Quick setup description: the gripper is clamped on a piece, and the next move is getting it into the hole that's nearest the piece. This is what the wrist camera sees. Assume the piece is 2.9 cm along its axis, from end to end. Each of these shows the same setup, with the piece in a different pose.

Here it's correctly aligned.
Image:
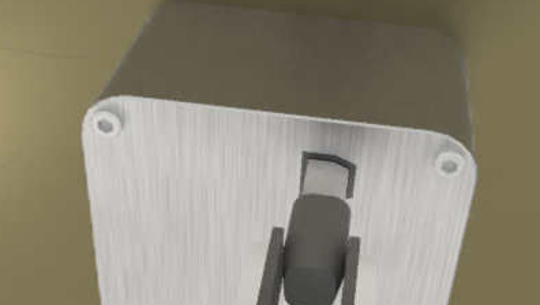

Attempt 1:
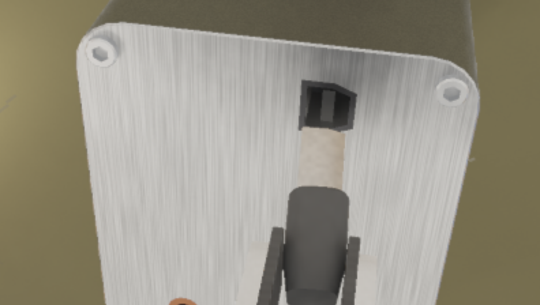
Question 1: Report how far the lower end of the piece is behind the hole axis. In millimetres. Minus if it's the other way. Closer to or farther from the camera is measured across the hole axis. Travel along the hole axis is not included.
2.0
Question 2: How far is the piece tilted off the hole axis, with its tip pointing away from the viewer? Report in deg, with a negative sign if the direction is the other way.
-24
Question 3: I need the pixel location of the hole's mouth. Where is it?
[327, 108]

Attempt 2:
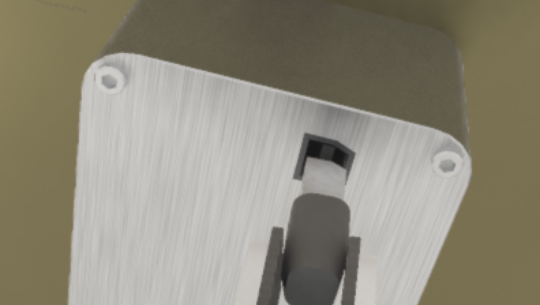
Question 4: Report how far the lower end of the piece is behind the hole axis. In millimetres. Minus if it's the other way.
1.7
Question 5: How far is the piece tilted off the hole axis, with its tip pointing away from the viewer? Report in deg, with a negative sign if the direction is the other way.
0
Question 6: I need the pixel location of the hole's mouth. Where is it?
[324, 162]

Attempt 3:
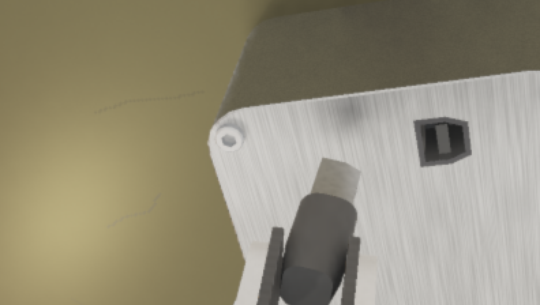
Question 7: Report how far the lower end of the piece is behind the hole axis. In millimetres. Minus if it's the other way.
2.0
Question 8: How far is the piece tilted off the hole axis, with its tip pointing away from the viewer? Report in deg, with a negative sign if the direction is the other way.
-1
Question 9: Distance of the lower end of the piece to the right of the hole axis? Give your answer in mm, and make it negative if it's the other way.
-18.7
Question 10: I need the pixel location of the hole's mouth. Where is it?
[443, 141]

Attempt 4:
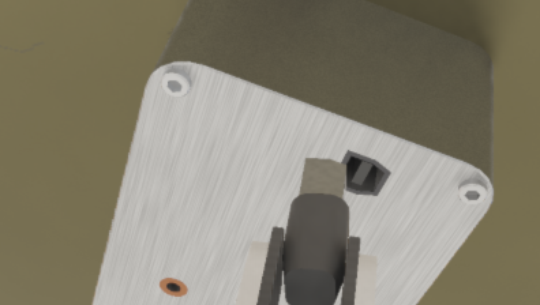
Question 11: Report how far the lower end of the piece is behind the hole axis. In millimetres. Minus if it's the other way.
-10.0
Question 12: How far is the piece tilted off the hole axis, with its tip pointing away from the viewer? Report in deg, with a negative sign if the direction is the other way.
7
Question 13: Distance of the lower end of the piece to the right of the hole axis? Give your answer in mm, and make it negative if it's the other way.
-6.6
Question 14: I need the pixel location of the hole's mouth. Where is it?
[361, 175]

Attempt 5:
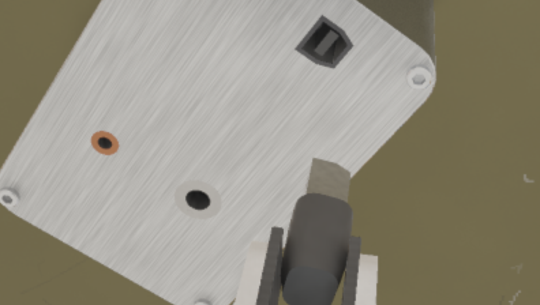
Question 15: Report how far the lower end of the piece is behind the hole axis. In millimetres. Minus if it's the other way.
4.2
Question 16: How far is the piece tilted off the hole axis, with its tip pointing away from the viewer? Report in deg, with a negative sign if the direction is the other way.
0
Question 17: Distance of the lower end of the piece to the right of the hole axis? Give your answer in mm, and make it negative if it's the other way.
5.1
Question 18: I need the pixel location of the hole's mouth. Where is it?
[326, 44]

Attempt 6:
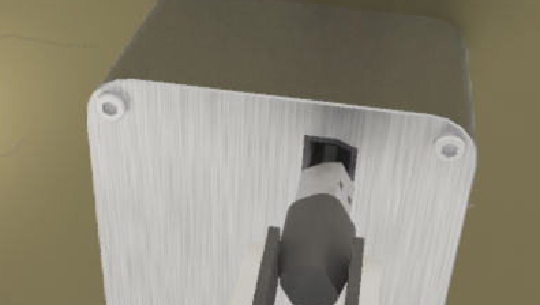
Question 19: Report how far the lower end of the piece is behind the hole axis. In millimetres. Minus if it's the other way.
1.8
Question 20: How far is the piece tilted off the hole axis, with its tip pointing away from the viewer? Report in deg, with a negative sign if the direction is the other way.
0
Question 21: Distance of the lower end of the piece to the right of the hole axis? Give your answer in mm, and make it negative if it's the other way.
0.8
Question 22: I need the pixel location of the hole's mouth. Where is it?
[329, 162]
